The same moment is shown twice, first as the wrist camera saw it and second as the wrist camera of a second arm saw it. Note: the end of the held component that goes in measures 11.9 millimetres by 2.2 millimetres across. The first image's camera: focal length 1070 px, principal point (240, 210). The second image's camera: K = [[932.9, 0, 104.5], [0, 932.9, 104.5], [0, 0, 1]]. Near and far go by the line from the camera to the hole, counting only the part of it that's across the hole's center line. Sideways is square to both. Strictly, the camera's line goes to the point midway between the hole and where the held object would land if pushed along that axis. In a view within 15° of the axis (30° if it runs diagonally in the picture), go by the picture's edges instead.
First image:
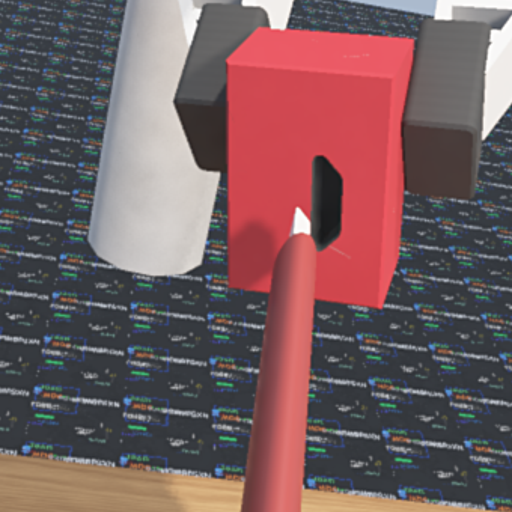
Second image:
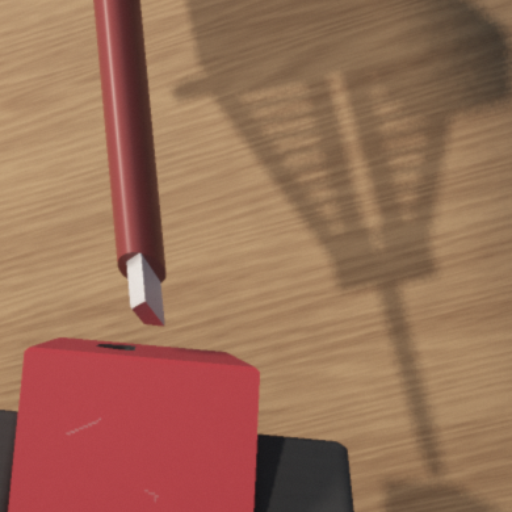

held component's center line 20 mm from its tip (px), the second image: (131, 157)

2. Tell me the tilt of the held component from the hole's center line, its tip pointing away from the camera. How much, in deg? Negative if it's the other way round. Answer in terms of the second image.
-16
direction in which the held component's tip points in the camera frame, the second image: [0.07, 0.88, -0.47]
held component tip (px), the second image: (146, 315)
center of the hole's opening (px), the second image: (116, 346)
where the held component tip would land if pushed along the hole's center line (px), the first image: (302, 229)
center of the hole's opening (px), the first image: (326, 205)
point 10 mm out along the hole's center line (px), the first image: (309, 238)

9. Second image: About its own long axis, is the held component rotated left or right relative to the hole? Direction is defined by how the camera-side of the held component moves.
left
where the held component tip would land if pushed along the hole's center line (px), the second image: (144, 347)
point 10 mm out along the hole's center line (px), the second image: (123, 254)

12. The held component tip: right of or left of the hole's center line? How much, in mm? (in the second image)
3.1 mm right

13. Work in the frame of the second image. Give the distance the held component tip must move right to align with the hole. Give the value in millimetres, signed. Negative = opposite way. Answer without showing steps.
-3.1

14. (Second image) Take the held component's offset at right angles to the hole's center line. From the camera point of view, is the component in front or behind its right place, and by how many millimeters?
Behind, 3.8 mm

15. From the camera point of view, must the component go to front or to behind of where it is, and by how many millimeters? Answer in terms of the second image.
To front, 3.8 mm

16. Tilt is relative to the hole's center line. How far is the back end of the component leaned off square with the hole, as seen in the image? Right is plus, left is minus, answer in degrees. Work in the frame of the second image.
-9°

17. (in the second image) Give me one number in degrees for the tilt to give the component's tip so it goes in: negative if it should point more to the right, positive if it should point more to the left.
+9°
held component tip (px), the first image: (296, 241)

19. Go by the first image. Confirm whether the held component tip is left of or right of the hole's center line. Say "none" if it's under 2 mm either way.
none

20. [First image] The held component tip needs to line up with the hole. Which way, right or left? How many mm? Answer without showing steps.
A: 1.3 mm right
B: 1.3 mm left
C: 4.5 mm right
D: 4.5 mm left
A

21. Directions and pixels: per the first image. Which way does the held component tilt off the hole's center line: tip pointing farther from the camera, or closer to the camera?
closer
